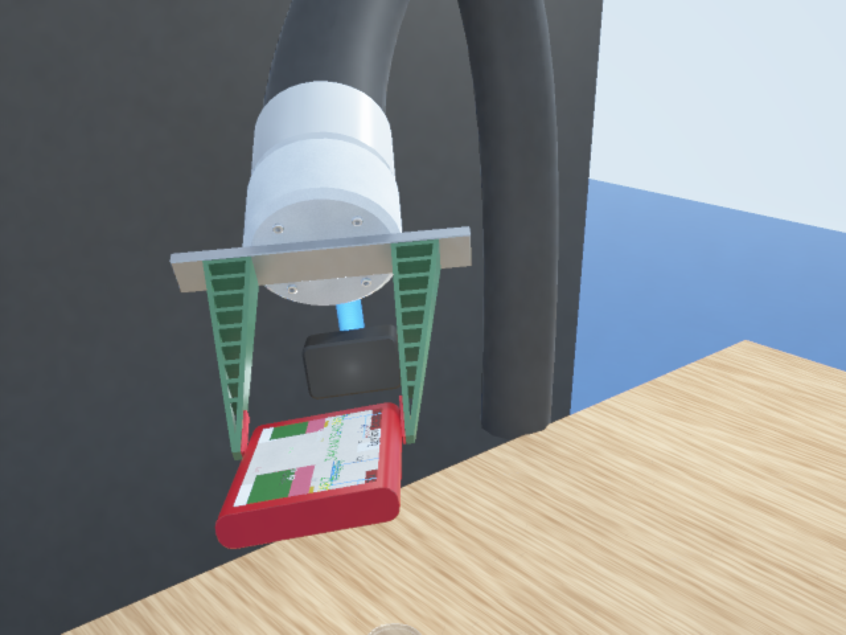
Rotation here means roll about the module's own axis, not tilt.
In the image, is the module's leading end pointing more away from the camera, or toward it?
Toward
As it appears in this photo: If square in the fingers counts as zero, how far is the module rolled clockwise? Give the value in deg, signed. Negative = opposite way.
-6
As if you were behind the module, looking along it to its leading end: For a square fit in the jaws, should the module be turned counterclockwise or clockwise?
Counterclockwise
